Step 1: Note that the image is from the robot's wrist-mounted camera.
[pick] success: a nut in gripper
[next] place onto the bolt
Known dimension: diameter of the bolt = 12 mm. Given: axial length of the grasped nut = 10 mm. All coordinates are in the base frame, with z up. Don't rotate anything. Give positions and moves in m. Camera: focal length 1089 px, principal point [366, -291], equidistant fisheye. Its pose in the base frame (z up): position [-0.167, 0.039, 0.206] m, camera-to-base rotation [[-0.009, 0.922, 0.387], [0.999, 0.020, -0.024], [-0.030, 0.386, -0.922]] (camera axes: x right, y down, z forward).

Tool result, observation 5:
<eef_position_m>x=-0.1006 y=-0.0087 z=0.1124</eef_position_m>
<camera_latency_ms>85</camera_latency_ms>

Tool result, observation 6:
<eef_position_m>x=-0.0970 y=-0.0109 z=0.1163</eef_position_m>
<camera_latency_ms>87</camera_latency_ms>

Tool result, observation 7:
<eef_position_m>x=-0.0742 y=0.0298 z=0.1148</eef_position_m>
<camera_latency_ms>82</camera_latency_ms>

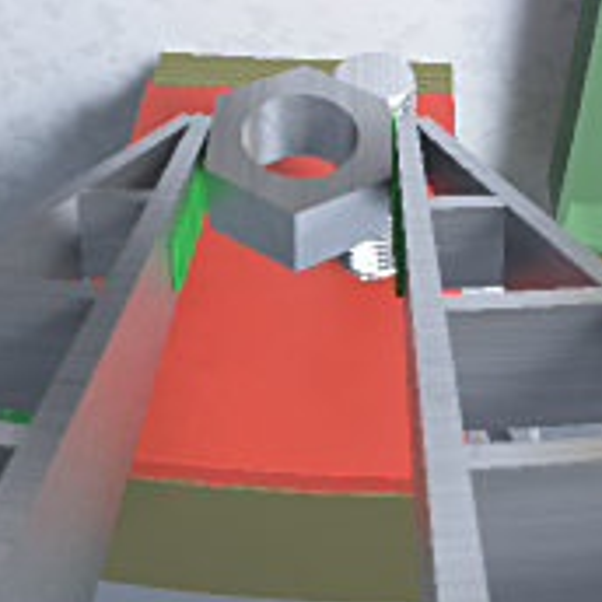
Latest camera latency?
82 ms
